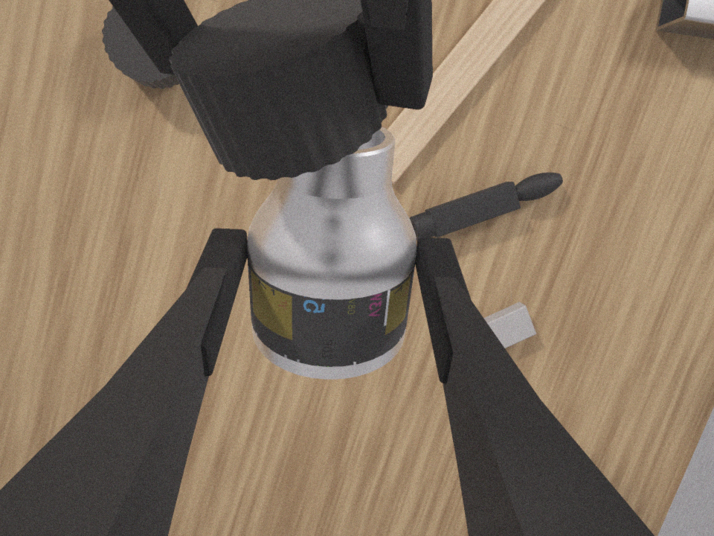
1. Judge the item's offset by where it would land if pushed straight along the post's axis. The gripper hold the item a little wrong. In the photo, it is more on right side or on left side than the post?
Left side

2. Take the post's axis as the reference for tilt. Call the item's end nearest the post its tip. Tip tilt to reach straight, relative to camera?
12.6° toward the camera.

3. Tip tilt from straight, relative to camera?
12.6° away from the camera.

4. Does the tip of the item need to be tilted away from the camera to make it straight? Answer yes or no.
no

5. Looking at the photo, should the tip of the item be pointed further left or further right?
It should be pointed further left.

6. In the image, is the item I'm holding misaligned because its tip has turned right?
Yes

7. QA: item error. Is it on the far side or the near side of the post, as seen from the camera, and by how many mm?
Near side, 14 mm

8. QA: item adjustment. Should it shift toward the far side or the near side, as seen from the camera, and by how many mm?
Far side, 14 mm

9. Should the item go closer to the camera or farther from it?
Farther
